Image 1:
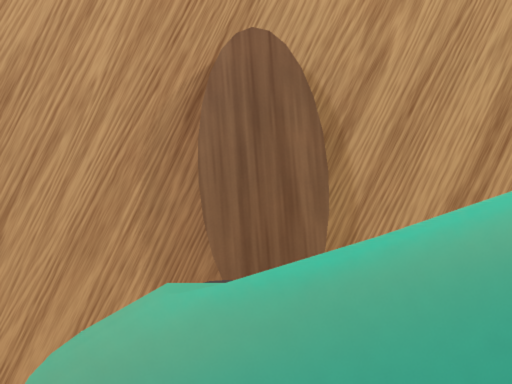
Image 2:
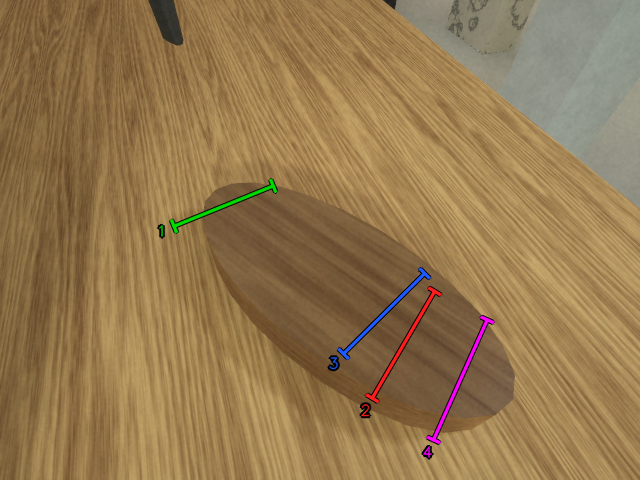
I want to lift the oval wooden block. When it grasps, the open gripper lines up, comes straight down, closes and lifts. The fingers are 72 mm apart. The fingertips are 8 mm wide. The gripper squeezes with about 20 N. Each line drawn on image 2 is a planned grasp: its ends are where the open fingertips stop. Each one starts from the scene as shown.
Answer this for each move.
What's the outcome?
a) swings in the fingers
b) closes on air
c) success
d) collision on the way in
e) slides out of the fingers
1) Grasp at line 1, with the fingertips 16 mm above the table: e
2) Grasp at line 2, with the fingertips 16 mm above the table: d
